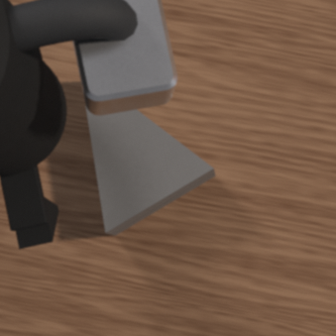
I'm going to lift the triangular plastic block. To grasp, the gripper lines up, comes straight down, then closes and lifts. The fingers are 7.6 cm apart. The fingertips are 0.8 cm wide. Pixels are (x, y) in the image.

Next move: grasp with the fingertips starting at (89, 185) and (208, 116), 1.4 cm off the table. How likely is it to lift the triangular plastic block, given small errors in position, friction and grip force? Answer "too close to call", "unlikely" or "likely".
likely
